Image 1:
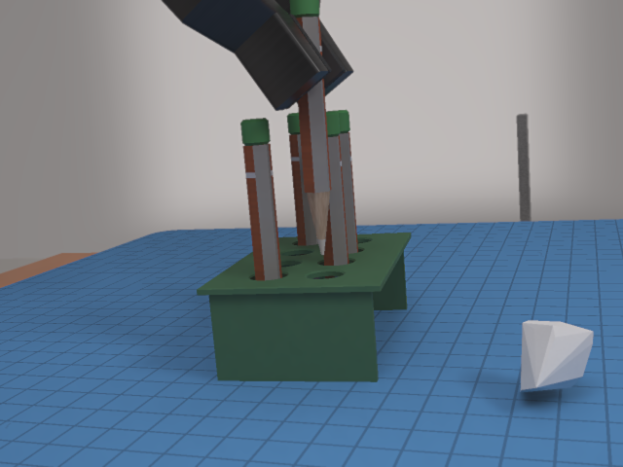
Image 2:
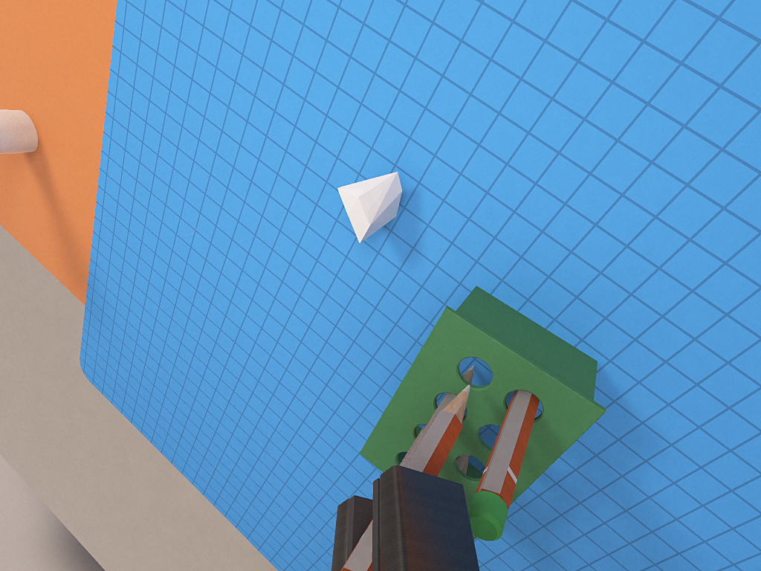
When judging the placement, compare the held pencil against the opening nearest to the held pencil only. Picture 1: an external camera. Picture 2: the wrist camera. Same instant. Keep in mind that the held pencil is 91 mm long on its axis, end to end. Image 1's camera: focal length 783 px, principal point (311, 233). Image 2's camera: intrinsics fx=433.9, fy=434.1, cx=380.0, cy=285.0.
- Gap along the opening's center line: 0.007 m
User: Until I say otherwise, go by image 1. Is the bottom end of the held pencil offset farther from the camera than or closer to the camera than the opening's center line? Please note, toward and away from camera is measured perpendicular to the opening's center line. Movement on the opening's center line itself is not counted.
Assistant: Farther
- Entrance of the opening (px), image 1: (324, 274)
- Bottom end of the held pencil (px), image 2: (469, 386)
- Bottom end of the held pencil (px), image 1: (322, 254)
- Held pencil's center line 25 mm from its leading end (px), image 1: (317, 185)
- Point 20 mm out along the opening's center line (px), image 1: (320, 218)
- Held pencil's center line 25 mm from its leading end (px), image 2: (446, 426)
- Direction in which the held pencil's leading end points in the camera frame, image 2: [0.47, -0.34, 0.82]
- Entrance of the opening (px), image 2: (474, 373)
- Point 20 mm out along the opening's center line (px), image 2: (458, 403)
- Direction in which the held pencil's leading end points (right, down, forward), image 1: [0.07, 0.98, 0.17]
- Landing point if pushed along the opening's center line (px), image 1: (324, 273)
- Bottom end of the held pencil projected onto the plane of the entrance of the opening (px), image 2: (474, 376)
